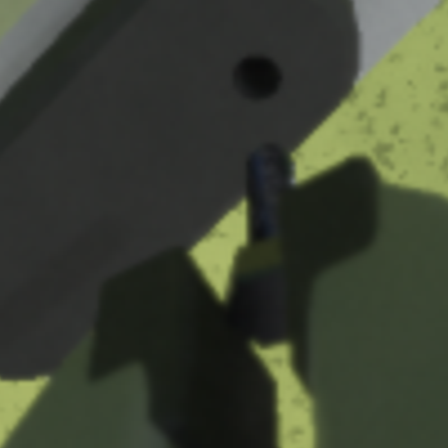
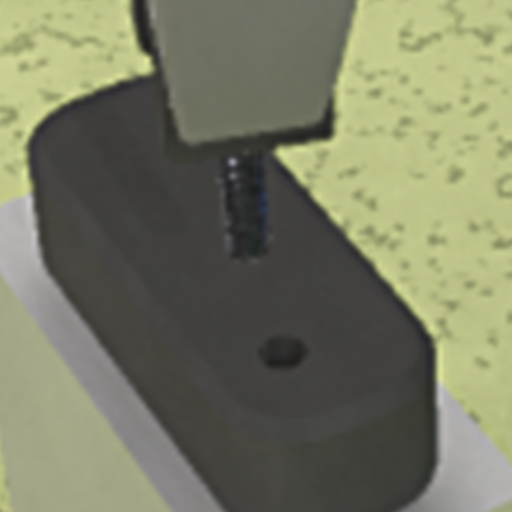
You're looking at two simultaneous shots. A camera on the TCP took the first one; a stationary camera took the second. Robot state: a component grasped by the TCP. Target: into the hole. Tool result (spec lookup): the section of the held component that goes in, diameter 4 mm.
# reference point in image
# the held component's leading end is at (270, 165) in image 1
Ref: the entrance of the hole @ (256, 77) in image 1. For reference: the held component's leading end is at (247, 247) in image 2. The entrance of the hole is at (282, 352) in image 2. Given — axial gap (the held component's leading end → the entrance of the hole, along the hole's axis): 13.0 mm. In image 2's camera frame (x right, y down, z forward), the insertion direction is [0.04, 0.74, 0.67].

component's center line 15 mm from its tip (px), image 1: (273, 259)
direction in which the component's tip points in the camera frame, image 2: [0.04, 0.74, 0.67]
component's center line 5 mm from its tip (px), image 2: (244, 204)
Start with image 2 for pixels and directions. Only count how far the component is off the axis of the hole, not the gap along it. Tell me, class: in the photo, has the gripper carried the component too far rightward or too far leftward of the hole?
It has carried it too far leftward.
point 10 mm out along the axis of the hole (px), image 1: (257, 125)
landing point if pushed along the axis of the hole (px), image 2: (256, 355)
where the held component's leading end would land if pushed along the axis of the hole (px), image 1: (268, 100)
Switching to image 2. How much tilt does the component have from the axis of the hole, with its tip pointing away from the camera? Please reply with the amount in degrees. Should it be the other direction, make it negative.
0
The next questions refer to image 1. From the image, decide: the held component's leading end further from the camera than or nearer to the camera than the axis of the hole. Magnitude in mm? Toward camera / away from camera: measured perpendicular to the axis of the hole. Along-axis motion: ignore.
2.2 mm further
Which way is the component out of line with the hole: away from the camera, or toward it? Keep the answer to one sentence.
It is out of line away from the camera.
